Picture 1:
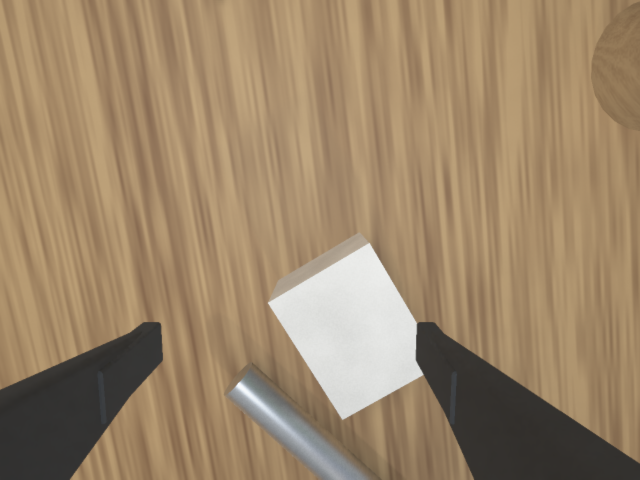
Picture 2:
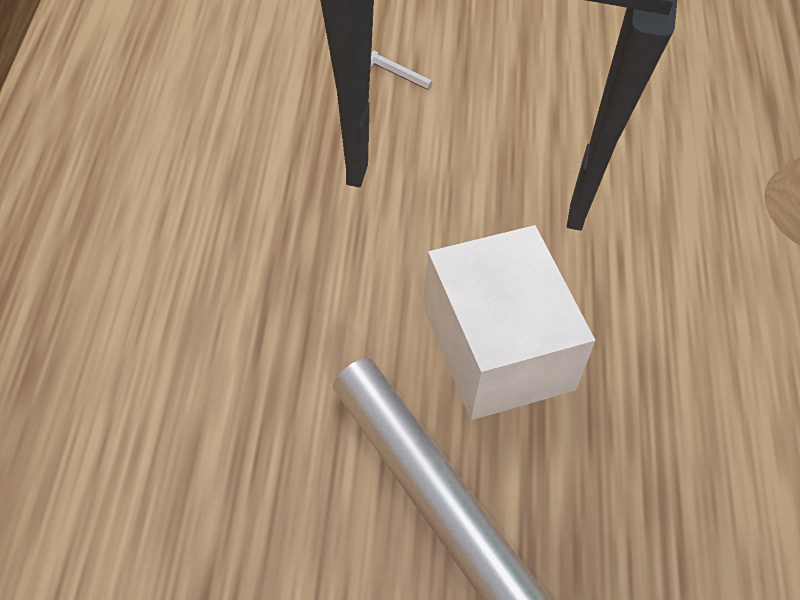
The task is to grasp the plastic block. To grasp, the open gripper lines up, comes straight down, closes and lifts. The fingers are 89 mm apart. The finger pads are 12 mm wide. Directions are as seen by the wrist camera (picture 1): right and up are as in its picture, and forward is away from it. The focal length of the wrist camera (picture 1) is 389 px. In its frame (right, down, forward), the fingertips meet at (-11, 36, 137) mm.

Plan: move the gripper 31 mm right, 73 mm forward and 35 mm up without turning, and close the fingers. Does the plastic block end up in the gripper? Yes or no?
No

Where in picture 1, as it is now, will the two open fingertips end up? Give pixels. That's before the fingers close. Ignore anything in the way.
(274, 241) and (439, 241)

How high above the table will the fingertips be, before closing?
13 mm

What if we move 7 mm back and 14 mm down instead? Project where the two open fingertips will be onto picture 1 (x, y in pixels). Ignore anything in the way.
(154, 389) and (420, 389)

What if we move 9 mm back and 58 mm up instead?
(152, 172) and (422, 172)

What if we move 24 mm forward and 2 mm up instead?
(186, 322) and (401, 322)

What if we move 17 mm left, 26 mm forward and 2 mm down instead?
(148, 329) and (360, 329)
